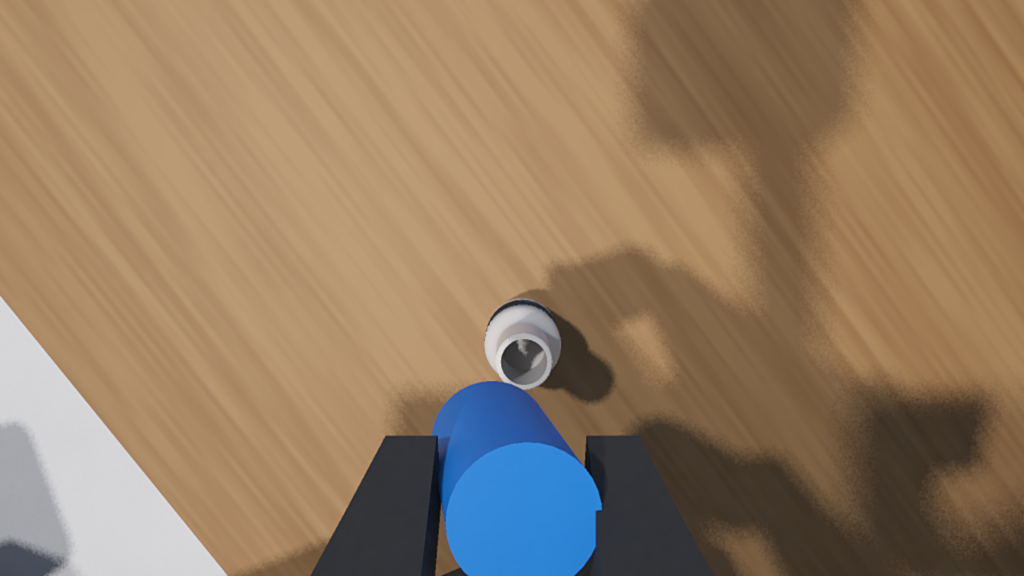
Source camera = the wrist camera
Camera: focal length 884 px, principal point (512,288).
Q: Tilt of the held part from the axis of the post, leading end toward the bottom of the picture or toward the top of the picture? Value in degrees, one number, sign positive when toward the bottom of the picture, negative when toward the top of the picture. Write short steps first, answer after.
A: Leading end at (490,438)
30 mm back along its center line: (523,517)
If it were straight, that would be at (482,516)
The difference has a component of 1.5 px toward the bottom of the picture
At about 9.69 px/mm, that's 1.5 / 9.69 = 0.2 mm
Its back end leans asin(0.2 / 30) = 0° that way
Answer: 0

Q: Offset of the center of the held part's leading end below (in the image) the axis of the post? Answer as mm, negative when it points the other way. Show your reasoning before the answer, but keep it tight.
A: Leading end at (490,438), post at (523,361)
Gap along the axis ≈ 45.1 mm
Pushed straight on, it lands at (496,374)
Its miss has a component of 12.7 px toward the bottom of the picture
Scale that way ≈ 5.35 px/mm
Offset = 12.7 / 5.35 = 2.4 mm
Answer: 2.4

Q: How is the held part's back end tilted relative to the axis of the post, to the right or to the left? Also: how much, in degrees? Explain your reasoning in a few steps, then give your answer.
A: Leading end at (490,438)
30 mm back along its center line: (523,517)
If it were straight, that would be at (482,516)
The difference has a component of 41.0 px to the right
At about 9.97 px/mm, that's 41.0 / 9.97 = 4.1 mm
Its back end leans asin(4.1 / 30) = 8° that way, so its leading end points to the left
Answer: Right, 8°

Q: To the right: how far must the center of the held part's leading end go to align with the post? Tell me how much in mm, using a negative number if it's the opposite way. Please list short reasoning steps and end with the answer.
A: Leading end at (490,438), post at (523,361)
Gap along the axis ≈ 45.1 mm
Pushed straight on, it lands at (496,374)
Its miss has a component of 27.3 px to the left
Scale that way ≈ 5.42 px/mm
Offset = 27.3 / 5.42 = 5.0 mm
Answer: 5.0
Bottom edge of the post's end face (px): (523,390)
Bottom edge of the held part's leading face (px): (490,495)
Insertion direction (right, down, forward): [0.00, -0.09, 1.00]
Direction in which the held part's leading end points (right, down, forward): [-0.14, -0.10, 0.99]
